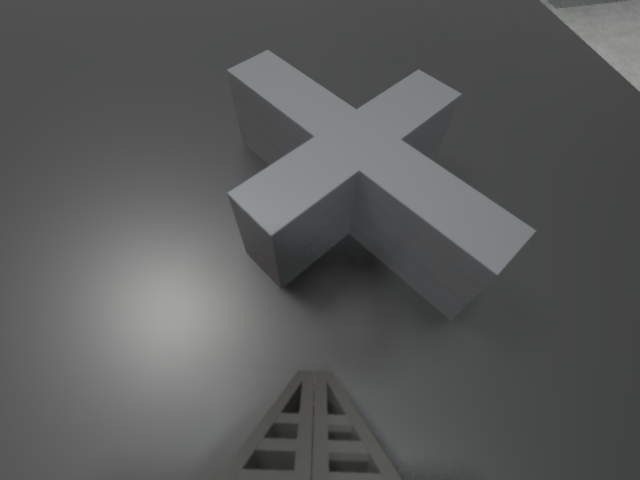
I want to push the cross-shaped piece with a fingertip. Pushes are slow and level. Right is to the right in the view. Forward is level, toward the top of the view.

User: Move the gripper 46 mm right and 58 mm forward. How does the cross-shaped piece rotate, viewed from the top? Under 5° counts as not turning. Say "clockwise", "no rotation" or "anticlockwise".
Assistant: anticlockwise
